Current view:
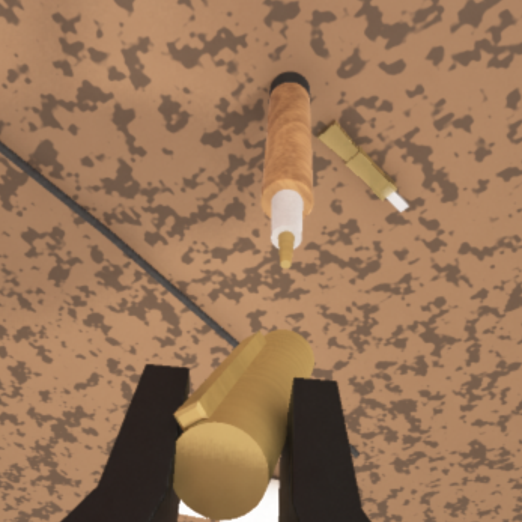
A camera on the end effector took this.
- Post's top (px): [285, 264]
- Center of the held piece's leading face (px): [283, 359]
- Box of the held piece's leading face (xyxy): [253, 329, 314, 389]
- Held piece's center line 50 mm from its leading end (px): [225, 459]
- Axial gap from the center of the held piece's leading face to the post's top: 31.7 mm
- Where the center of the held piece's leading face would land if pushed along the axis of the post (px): [285, 264]

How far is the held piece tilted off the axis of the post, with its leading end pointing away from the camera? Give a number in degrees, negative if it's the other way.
31

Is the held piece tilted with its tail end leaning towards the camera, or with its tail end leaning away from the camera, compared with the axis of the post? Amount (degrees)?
Towards, 31 deg

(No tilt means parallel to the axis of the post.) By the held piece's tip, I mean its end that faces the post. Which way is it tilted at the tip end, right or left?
right

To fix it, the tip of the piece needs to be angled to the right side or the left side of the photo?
It needs to be angled to the left side.

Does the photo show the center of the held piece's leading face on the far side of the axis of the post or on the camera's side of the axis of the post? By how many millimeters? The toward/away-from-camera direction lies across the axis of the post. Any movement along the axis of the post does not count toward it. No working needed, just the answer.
Camera's side, 0.2 mm
